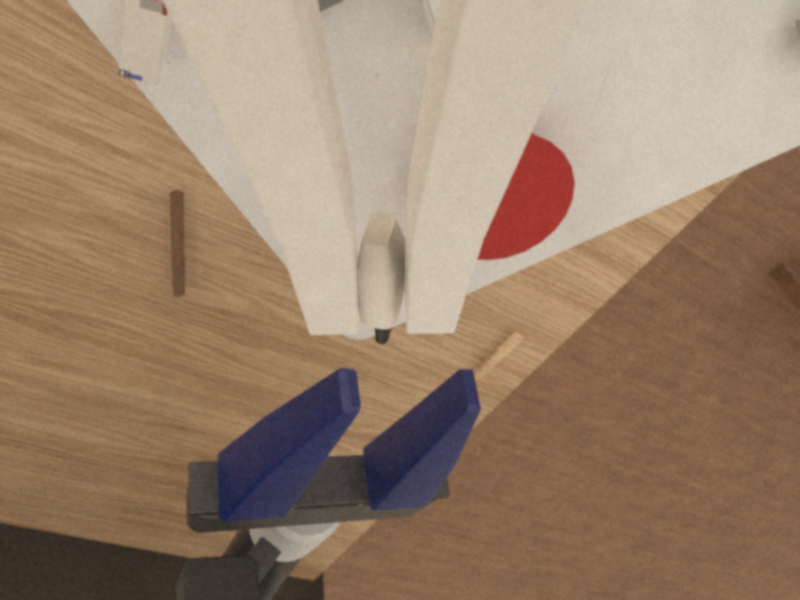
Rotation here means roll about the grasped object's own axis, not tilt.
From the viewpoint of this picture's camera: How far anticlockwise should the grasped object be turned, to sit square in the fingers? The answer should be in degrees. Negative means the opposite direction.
+13

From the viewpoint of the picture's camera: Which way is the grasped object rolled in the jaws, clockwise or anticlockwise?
Clockwise

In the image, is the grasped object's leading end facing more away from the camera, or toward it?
Away
